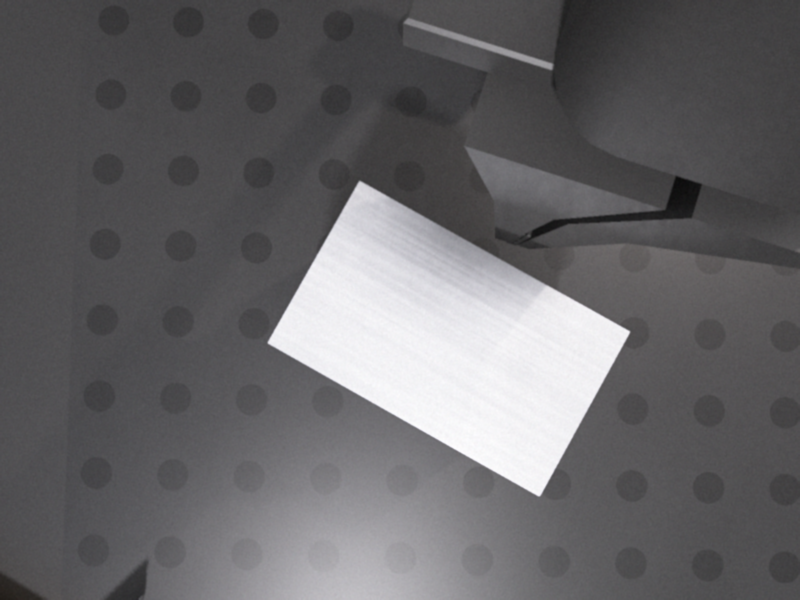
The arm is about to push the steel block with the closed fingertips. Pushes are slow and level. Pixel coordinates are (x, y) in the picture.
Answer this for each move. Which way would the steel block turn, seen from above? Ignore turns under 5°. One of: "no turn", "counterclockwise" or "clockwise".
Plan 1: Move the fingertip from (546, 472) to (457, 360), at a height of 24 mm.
no turn
